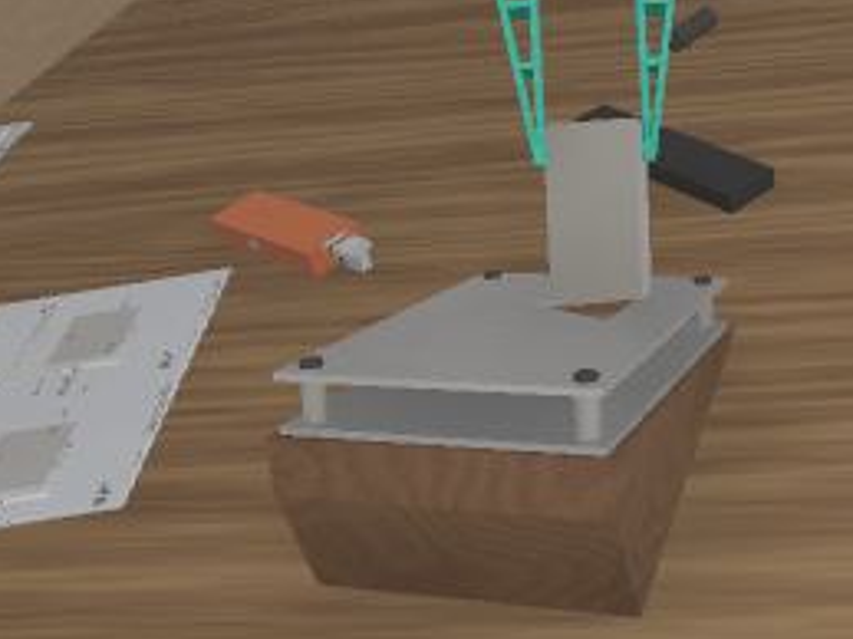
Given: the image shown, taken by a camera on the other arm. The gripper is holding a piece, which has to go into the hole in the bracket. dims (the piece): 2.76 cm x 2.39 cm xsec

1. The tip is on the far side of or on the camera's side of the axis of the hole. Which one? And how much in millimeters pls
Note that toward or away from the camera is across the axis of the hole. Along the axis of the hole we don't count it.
Can't tell exactly from this view: probably between 11.0 mm to the camera's side and 5.0 mm to the far side. A closer look or another angle would help.
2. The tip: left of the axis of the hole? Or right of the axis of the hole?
right
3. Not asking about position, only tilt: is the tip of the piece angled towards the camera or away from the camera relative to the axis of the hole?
towards
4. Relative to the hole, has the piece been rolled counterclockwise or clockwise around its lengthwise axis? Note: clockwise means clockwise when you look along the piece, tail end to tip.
counterclockwise
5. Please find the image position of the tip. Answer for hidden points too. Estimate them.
(614, 296)
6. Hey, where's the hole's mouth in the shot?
(593, 303)
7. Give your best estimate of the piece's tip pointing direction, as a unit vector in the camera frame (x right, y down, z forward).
[0.03, 1.00, 0.07]
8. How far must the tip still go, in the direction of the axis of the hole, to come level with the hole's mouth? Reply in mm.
2.9 mm
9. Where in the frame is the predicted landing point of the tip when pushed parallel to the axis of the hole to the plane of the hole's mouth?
(615, 308)
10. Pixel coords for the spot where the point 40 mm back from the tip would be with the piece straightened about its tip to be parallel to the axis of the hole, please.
(606, 134)
